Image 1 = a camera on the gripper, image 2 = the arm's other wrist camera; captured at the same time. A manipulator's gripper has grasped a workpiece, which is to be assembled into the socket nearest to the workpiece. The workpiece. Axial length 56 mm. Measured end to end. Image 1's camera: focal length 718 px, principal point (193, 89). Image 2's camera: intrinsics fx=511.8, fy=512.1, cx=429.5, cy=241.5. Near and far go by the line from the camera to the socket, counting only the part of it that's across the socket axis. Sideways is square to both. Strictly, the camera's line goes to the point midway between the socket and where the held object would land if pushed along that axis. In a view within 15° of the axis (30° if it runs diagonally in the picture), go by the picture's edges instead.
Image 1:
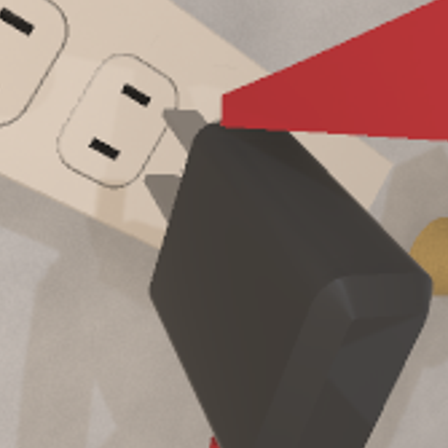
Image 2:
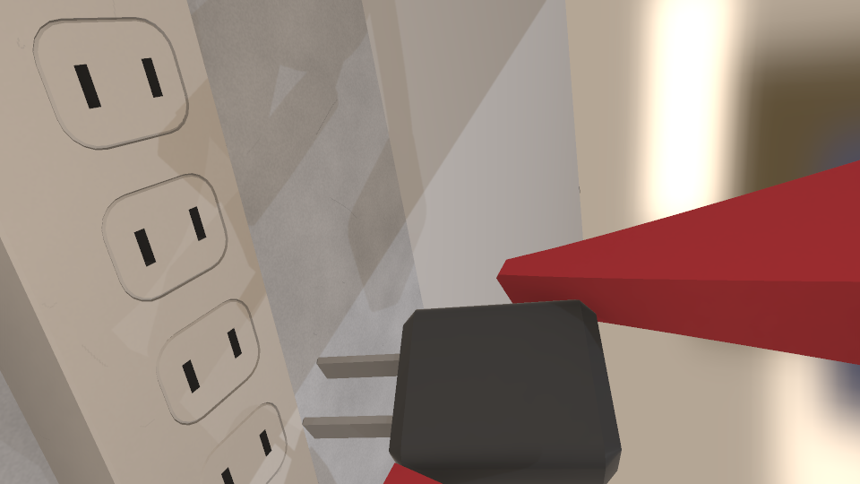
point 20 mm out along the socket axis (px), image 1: (167, 148)
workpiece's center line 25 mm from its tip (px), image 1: (230, 234)
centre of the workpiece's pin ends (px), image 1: (169, 145)
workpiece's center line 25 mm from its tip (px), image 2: (437, 393)
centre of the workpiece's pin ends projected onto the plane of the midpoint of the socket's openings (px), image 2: (216, 376)

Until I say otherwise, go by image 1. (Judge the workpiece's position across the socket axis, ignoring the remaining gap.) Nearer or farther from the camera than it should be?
nearer

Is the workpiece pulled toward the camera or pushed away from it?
pulled
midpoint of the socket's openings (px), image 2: (213, 359)
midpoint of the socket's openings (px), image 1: (120, 122)
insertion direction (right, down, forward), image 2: [-0.91, -0.04, 0.42]

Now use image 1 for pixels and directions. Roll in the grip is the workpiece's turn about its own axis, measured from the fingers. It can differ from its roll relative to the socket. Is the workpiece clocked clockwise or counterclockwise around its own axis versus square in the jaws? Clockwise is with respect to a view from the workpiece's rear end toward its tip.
clockwise

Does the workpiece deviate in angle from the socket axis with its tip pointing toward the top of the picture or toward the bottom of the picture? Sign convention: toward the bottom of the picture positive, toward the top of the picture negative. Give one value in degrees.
-16

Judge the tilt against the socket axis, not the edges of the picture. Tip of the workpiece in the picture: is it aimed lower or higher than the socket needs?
higher
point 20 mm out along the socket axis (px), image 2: (285, 372)

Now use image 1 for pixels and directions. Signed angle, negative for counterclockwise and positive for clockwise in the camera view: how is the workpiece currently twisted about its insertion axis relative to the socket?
-25°

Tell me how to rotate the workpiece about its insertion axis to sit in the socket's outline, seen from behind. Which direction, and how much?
Clockwise, 25 degrees
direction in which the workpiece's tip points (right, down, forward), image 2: [-0.98, 0.08, 0.18]
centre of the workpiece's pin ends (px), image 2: (314, 397)
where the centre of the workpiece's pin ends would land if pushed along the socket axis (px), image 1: (106, 109)

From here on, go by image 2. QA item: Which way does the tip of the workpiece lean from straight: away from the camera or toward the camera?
The tip leans 11° toward the camera.

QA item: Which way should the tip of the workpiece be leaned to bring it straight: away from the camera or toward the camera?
The tip should be leaned 11° away from the camera.
